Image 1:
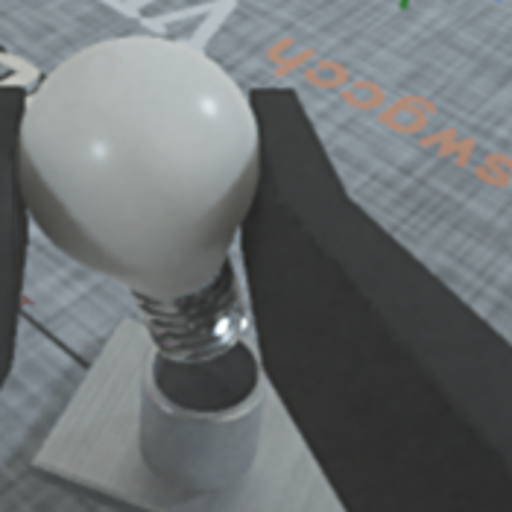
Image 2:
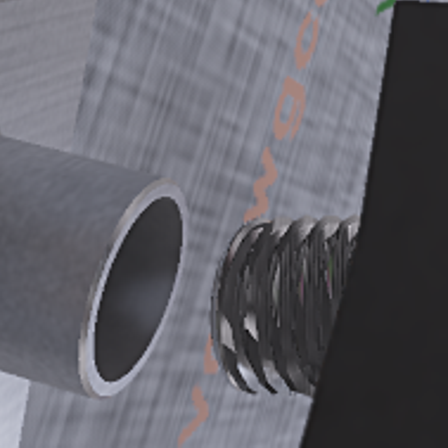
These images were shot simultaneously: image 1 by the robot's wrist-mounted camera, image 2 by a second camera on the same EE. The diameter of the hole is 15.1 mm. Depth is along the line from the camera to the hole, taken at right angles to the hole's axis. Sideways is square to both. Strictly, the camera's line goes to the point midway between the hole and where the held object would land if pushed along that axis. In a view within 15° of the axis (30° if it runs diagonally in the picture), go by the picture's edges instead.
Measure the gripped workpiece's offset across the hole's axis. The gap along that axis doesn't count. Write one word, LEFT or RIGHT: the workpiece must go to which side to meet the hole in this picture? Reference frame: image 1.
RIGHT
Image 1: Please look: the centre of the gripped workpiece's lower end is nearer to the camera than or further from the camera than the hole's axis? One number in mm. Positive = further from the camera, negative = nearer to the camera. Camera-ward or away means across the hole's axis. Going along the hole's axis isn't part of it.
0
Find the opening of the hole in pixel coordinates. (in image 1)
[205, 369]
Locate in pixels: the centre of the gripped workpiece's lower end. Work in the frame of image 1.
[198, 324]
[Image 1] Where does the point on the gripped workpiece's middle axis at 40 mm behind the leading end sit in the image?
[117, 101]
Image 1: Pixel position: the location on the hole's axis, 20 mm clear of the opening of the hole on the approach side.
[215, 275]
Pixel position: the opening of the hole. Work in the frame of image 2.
[140, 287]
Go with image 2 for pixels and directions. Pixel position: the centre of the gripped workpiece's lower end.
[249, 303]
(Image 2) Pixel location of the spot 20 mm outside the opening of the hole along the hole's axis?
[361, 348]
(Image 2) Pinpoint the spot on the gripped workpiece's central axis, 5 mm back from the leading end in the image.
[304, 304]
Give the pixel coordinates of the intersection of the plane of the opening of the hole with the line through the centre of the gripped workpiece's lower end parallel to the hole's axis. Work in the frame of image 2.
[139, 273]
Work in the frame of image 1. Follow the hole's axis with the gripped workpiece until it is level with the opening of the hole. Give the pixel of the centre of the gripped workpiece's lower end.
[194, 370]
